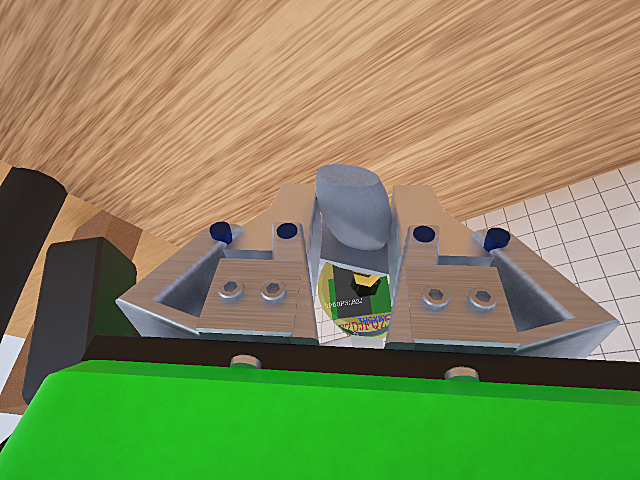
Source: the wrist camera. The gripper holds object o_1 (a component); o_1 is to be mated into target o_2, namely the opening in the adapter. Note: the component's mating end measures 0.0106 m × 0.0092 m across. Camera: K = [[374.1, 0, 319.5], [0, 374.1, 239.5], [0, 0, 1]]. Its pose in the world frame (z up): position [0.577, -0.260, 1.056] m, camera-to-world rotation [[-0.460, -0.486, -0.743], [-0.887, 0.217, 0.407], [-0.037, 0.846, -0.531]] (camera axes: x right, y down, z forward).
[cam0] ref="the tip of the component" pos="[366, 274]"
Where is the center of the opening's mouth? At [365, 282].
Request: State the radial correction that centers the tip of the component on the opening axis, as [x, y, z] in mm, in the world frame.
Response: [0.4, 1.4, 0.1]
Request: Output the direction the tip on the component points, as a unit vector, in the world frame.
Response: [-0.95, 0.30, -0.12]
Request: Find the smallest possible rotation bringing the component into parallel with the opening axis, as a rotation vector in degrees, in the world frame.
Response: [-1, -2, 2]
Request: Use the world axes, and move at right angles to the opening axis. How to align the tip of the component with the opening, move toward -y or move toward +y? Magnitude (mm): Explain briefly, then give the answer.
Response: Move to the right ≈ -1.4 mm, along [-0.21, -0.94, -0.27]
Move further from the camera ≈ 0.3 mm, along [0.22, 0.23, -0.95]
y: -1.4 × -0.94 + 0.3 × 0.23 = 1.4 mm
=> +y, 1.4 mm
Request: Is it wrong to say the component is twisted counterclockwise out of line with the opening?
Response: Yes
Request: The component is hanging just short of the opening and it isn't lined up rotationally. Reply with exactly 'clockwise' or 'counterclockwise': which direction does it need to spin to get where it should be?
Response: counterclockwise
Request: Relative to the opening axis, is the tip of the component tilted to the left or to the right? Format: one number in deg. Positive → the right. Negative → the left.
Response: -3
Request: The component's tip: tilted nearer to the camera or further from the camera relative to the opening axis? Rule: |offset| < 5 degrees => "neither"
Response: neither
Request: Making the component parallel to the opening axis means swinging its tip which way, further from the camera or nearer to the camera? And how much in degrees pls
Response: further, 1 degree
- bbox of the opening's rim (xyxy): [350, 269, 380, 296]
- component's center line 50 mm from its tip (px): [353, 206]
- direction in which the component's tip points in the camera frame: [0.18, 0.42, 0.89]
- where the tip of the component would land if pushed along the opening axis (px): [369, 282]
